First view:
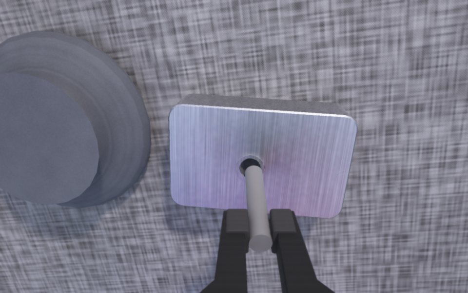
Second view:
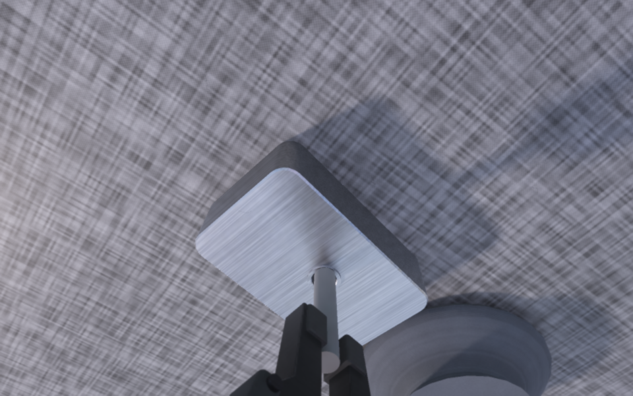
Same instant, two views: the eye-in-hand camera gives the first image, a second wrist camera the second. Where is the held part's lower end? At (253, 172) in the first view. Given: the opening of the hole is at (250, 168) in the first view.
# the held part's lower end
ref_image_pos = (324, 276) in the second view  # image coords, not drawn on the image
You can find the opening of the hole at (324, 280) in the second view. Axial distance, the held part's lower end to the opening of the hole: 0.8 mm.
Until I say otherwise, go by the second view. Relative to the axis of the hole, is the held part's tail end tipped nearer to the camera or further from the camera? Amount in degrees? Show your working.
If it were straight, the held part would be seen about 41° from end-on
It's seen about 32° from end-on
Its tail end leans 41 - 32 = 9° nearer to the camera, so its leading end points further from the camera
Answer: Nearer, 9°
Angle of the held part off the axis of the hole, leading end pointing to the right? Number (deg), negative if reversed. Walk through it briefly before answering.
Leading end at (324, 276)
50 mm back along its center line: (325, 353)
If it were straight, that would be at (322, 367)
The difference has a component of 2.8 px to the right
At about 2.79 px/mm, that's 2.8 / 2.79 = 1.0 mm
Its tail end leans asin(1.0 / 50) = 1° that way, so its leading end points to the left
Answer: -1
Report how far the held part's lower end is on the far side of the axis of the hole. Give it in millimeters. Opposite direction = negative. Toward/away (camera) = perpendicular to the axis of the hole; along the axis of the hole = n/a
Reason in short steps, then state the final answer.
The second view: leading end at (324, 276), hole at (324, 280)
The first view: leading end at (253, 172), hole at (250, 168)
Let g be the gap along the axis, d the offset away from the second view's camera, and s the offset to the right in the second view
s ≈ 0.3 mm
In the second view it looks -1.8 mm out along the axis: 0.66 g + 0.75 d = -1.8
In the first view it looks 2.5 mm out along the axis: 0.42 g - 0.62 d + 0.66 s = 2.5
Solving: g = 0.8 mm, d = -3.1 mm
Answer: -3.1
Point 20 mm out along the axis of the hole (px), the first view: (248, 184)
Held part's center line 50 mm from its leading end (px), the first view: (259, 235)
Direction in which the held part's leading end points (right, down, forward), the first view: [0.00, -0.46, 0.89]
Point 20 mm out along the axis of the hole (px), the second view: (323, 311)
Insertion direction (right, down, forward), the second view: [0.03, -0.50, 0.86]
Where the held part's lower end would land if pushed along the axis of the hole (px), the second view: (324, 275)
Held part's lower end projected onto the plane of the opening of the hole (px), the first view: (253, 172)
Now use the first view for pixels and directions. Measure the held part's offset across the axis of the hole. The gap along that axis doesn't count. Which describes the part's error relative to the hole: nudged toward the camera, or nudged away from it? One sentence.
It's nudged away from the camera.
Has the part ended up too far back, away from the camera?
Yes
